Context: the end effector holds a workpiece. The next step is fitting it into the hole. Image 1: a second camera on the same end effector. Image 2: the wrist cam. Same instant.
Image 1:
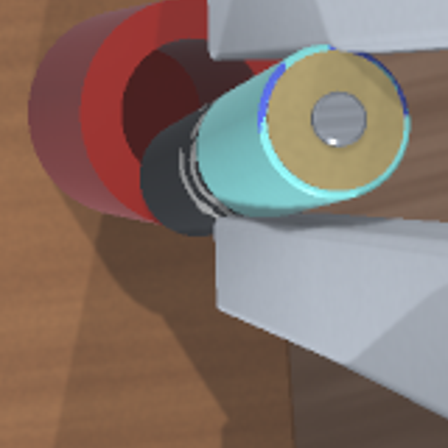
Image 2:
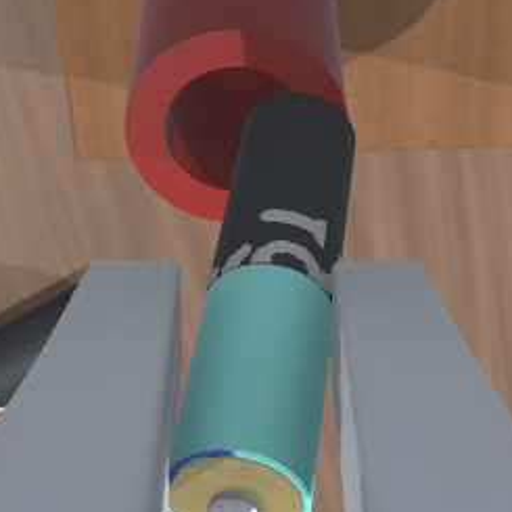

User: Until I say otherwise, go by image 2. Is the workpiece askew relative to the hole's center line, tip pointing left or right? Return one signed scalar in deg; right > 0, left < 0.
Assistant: 7
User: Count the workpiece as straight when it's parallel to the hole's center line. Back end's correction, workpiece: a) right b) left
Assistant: a
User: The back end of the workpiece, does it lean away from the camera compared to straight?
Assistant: Yes
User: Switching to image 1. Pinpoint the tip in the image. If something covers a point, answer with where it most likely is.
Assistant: (196, 178)
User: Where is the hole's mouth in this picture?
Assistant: (193, 112)
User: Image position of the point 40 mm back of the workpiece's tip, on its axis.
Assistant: (319, 127)
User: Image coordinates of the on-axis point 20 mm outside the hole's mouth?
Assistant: (266, 112)
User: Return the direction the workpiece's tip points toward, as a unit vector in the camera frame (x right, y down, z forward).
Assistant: [-0.18, 0.16, 0.97]
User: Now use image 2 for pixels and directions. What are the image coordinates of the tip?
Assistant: (299, 137)
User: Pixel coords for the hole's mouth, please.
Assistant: (236, 130)
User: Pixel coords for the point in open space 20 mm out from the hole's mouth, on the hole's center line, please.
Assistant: (233, 257)
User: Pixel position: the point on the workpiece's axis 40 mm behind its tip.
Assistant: (243, 461)
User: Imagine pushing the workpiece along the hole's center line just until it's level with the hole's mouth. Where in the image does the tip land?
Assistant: (299, 132)
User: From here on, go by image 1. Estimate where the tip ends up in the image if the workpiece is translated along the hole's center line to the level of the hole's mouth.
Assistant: (193, 178)
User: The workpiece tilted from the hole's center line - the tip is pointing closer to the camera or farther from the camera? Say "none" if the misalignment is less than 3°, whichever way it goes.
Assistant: Farther
